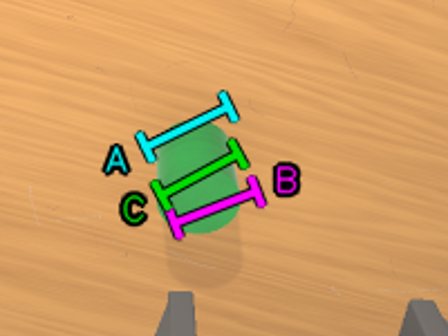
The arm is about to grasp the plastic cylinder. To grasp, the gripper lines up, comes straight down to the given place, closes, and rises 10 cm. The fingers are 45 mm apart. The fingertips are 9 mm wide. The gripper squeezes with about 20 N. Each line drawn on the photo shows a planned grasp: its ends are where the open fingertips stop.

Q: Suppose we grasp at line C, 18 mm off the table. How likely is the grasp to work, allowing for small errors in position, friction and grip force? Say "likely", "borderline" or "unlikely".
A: likely
